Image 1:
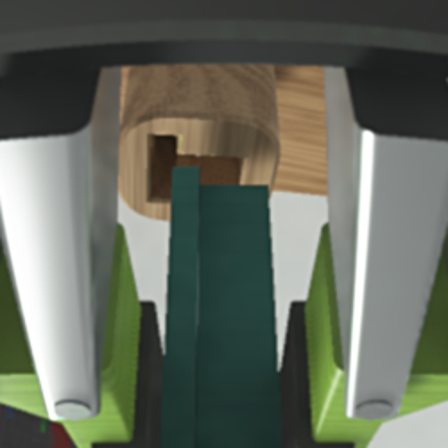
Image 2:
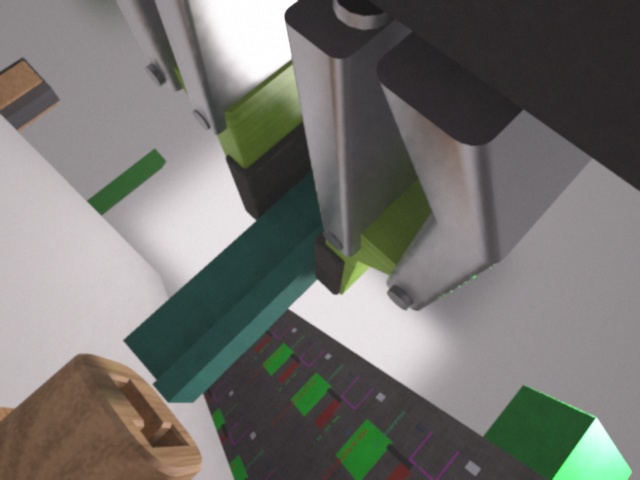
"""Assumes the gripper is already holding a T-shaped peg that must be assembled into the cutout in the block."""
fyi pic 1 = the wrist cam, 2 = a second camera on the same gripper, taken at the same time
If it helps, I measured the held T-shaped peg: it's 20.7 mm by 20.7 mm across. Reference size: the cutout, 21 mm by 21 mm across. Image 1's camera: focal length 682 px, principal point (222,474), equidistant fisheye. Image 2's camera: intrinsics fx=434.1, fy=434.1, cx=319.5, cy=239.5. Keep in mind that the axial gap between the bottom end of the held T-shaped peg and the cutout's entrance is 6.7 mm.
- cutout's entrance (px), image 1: (196,172)
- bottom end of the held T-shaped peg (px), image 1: (221,198)
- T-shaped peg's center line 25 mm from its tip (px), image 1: (221,286)
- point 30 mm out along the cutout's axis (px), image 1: (193,273)
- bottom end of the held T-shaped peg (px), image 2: (155,372)
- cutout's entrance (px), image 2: (145,409)
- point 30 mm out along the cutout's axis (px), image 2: (238,320)
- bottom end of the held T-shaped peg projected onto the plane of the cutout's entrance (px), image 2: (133,392)
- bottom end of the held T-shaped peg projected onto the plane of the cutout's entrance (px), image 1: (221,178)
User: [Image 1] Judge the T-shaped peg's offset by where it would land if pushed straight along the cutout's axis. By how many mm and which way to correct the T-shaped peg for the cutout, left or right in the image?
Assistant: 5.8 mm left
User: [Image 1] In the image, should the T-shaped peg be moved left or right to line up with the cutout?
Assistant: Left
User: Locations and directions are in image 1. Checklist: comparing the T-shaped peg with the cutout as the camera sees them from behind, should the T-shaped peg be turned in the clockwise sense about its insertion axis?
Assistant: Yes
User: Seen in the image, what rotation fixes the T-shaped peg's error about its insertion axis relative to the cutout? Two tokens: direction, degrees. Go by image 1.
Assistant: clockwise 6
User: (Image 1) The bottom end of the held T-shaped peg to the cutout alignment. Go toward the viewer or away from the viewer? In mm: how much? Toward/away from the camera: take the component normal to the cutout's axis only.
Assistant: toward, 1.9 mm
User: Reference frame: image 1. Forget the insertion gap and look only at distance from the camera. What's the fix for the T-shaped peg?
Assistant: Move it toward the camera.
